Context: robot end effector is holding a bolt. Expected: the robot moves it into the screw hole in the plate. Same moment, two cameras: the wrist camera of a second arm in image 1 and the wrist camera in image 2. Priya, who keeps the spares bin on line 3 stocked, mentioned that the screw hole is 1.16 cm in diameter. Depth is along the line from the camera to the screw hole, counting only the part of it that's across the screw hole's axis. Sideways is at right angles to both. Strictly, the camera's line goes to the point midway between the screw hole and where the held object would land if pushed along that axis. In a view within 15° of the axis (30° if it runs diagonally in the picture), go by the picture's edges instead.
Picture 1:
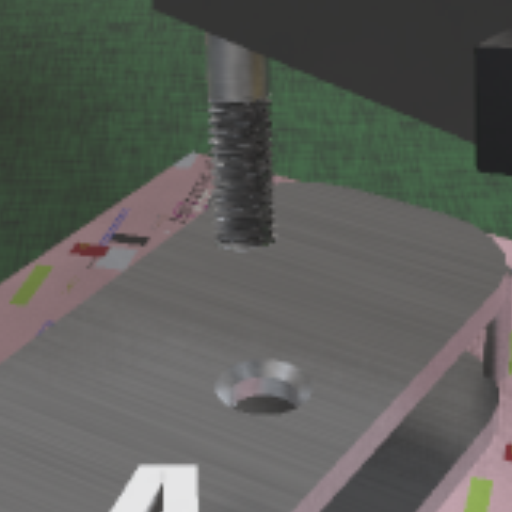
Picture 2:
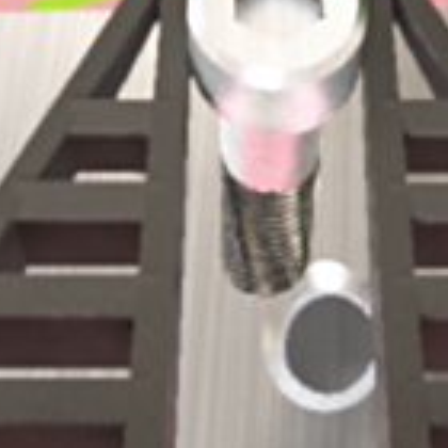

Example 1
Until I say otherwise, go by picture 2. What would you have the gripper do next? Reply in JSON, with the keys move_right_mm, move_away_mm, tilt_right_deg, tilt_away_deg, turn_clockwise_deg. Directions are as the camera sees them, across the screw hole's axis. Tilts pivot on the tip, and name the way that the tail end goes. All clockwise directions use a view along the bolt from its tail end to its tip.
{"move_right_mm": 1.9, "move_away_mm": -3.0, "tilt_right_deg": -13, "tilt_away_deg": -2, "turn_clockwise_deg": 0}
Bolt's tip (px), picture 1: (245, 242)
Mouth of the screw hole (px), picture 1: (263, 386)
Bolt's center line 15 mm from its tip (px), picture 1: (241, 147)
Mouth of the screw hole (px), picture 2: (325, 335)
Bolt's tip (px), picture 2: (264, 251)
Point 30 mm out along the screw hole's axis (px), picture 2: (289, 260)
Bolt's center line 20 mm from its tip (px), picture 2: (269, 159)
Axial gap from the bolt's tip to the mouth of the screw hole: 27.2 mm
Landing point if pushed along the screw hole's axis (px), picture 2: (300, 319)
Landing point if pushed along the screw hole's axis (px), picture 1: (245, 393)
